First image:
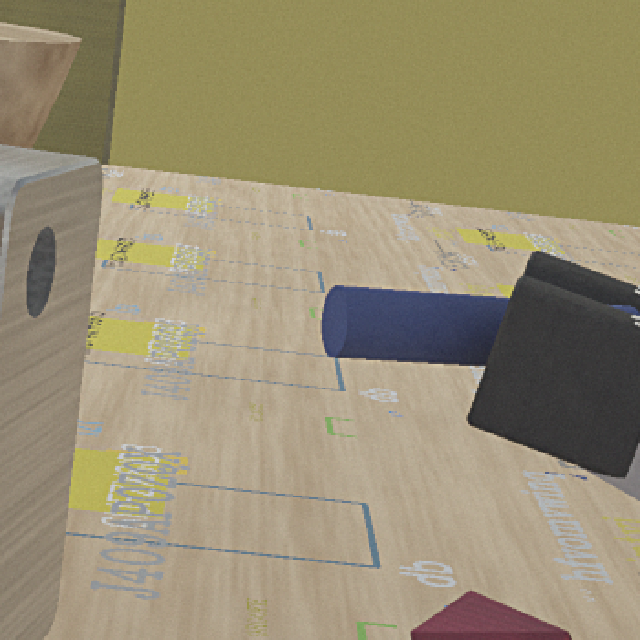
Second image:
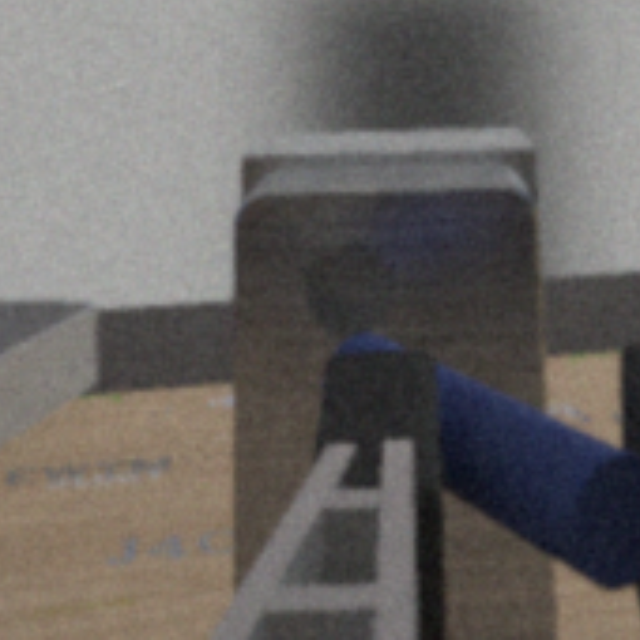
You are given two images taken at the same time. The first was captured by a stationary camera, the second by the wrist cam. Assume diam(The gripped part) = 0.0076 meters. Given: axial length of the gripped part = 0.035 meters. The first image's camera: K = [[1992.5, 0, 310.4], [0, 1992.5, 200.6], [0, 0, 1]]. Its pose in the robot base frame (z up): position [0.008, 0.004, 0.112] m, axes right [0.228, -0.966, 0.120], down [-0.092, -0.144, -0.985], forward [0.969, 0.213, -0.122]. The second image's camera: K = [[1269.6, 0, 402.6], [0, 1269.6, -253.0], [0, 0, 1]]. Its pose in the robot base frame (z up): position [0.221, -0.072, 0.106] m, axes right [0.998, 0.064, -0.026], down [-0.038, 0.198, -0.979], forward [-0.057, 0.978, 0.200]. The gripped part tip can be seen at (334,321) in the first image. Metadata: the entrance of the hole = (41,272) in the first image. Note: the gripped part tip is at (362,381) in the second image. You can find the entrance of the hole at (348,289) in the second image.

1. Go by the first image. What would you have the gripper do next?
Tilt the gripped part's back end 4° down in the image and 29° toward the camera, pivoting on its tip. Shift the gripped part 2.9 mm toward the camera. Then push it straight in.
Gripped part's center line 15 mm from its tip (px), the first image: (465,330)
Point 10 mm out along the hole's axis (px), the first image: (133,285)
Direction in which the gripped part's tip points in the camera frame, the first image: [-0.93, -0.08, -0.35]
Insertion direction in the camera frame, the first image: [-0.98, -0.14, 0.16]
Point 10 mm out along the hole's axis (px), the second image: (343,310)
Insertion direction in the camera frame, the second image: [0.01, 0.20, 0.98]
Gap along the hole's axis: 31.1 mm
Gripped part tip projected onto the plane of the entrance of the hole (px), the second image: (373,299)
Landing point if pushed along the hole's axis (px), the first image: (48,278)
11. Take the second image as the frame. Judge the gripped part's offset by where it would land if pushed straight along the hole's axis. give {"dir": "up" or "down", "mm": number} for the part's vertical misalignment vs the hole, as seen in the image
{"dir": "down", "mm": 1.0}
